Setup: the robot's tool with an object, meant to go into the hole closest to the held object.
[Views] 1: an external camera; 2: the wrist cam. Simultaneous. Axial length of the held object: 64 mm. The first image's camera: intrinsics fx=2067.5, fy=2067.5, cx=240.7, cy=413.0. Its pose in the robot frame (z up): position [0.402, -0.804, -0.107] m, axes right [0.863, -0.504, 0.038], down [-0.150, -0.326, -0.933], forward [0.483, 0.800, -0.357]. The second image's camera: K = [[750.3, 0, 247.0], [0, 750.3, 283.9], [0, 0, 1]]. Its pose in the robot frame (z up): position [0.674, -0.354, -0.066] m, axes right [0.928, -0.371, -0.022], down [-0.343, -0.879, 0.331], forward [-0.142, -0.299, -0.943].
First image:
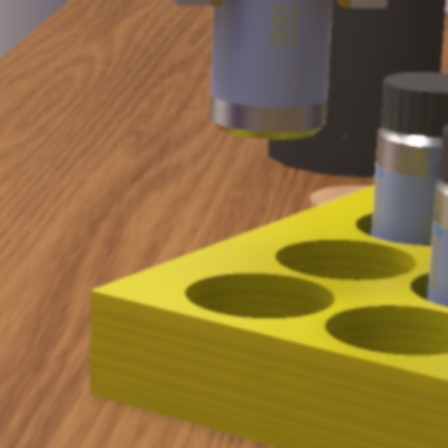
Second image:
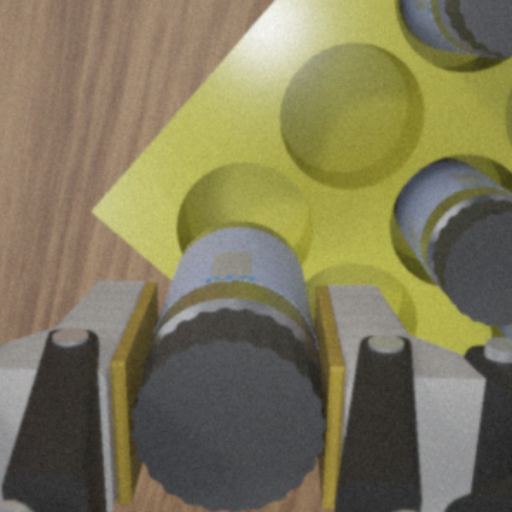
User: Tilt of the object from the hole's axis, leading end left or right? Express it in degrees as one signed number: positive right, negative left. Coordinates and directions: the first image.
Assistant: 0

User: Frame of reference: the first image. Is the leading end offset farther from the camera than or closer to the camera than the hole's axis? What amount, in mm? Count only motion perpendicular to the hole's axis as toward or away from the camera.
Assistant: 0.1 mm farther

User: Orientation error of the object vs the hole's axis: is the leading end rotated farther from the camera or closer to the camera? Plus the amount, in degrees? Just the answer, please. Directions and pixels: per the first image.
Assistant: 1° closer
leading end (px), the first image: (267, 128)
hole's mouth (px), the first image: (259, 295)
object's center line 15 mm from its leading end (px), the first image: (270, 64)
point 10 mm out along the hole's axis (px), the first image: (261, 255)
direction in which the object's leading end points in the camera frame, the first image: [-0.04, 0.94, 0.34]
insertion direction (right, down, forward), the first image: [-0.04, 0.93, 0.36]
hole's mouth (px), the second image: (244, 230)
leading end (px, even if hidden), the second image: (240, 280)
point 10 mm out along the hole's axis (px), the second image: (243, 241)
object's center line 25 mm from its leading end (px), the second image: (236, 323)
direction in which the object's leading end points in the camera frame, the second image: [0.02, -0.31, 0.95]
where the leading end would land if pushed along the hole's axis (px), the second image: (245, 230)
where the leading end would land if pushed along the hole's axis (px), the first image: (260, 295)
